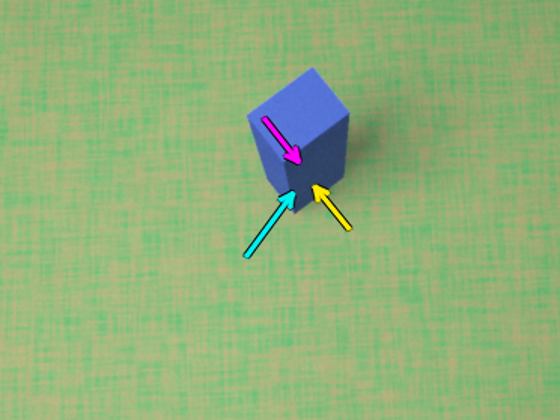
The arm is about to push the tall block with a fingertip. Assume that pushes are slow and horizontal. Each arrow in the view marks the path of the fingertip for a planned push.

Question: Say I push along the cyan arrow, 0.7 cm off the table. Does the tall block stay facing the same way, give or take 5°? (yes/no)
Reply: yes

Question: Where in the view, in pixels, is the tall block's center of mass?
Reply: (302, 150)

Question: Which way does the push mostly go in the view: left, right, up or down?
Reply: up

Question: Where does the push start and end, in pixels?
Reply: From (246, 255) to (292, 193)
